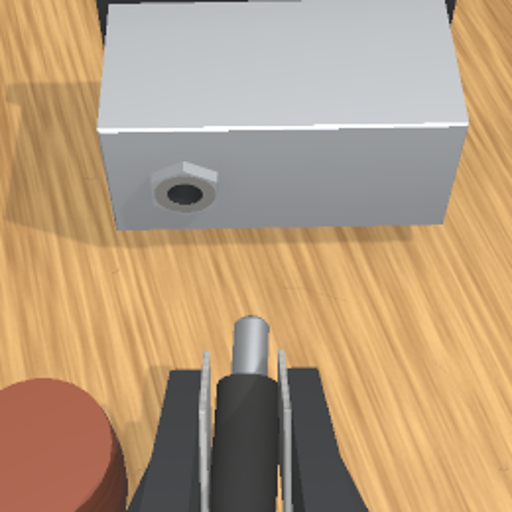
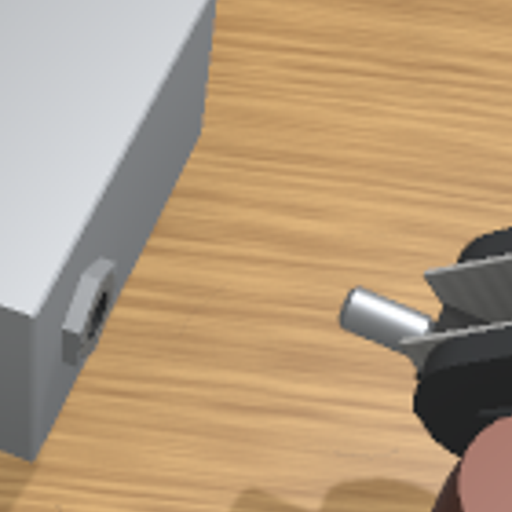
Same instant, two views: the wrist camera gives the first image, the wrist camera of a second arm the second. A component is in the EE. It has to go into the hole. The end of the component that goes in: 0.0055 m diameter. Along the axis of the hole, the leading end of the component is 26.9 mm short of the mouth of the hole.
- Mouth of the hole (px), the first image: [185, 194]
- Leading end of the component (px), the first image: [252, 321]
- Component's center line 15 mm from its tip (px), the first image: [247, 412]
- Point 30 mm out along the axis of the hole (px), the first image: [181, 349]
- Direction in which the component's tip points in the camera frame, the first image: [0.06, -0.79, 0.61]
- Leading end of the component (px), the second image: [344, 304]
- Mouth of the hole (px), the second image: [98, 315]
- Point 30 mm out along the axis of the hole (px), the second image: [337, 400]
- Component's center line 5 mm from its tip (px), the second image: [382, 321]
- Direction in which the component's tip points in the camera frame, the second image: [-0.87, -0.39, 0.28]
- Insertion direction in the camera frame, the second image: [-0.90, -0.34, 0.26]
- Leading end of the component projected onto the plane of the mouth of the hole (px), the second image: [133, 232]
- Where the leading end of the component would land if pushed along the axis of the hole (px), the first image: [248, 182]
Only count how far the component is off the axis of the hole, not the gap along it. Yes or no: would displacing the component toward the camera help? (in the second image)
Yes
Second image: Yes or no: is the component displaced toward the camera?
No
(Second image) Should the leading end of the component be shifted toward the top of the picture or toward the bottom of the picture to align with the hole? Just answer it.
Down
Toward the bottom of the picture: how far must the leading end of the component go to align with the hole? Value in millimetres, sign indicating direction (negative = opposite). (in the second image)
+10.7
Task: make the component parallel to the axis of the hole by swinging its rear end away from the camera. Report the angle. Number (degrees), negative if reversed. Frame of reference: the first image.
0
